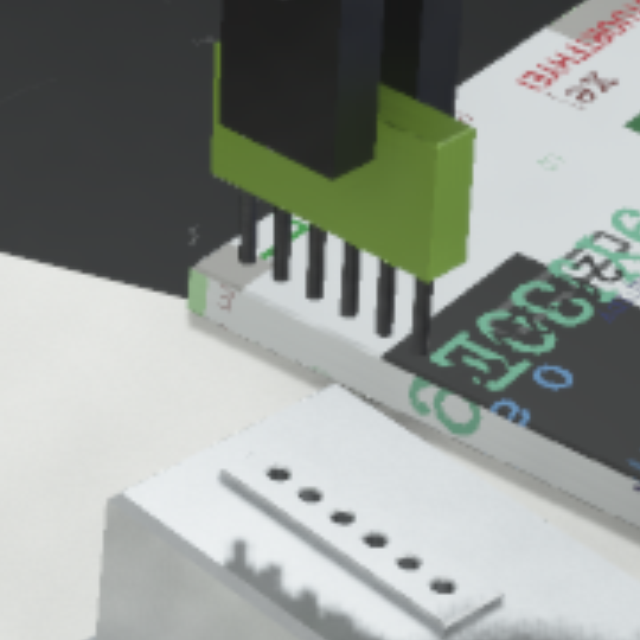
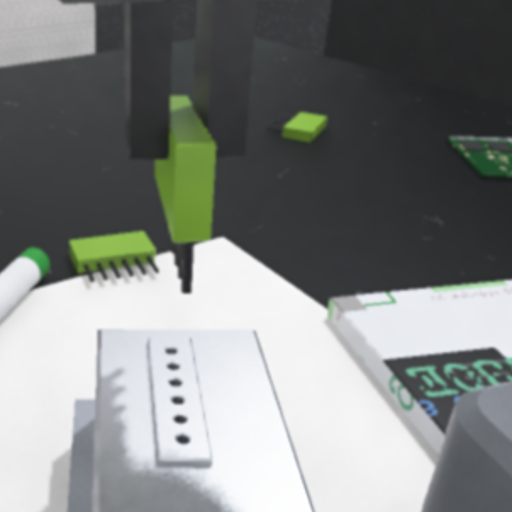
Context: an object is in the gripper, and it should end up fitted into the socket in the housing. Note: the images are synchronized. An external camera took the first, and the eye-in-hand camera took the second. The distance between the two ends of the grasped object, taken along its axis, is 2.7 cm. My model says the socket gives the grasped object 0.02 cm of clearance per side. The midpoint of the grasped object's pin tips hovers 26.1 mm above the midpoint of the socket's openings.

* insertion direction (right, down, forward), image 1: [-0.08, 0.87, 0.49]
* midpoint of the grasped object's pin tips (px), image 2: [177, 258]
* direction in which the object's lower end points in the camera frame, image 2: [0.03, 0.91, 0.42]
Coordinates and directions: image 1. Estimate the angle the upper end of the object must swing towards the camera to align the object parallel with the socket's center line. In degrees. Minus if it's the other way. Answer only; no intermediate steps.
1.8
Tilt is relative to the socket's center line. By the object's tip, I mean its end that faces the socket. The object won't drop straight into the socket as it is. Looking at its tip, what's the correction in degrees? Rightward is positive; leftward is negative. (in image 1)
-3.2°
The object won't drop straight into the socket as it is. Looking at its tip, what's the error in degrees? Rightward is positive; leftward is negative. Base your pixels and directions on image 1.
+3.2°
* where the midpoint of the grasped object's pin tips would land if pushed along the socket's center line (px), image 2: [171, 366]
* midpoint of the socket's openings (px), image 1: [358, 528]
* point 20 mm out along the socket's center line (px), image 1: [377, 380]
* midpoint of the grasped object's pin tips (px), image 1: [331, 304]
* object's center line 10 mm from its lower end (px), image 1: [335, 225]
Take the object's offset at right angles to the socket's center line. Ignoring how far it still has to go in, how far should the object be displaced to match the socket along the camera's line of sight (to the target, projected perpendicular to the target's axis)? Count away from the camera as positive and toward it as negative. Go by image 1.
-4.4 mm
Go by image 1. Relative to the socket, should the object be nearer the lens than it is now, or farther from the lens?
Nearer
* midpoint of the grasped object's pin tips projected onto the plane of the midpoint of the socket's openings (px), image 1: [309, 497]
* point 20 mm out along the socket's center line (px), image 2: [182, 307]
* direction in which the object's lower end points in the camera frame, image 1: [-0.03, 0.89, 0.46]
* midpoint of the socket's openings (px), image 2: [176, 390]
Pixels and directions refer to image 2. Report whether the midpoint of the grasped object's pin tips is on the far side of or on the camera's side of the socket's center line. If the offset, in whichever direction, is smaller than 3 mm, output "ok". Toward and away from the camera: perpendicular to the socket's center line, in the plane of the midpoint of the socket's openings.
far side
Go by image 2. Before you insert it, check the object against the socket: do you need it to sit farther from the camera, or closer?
Closer
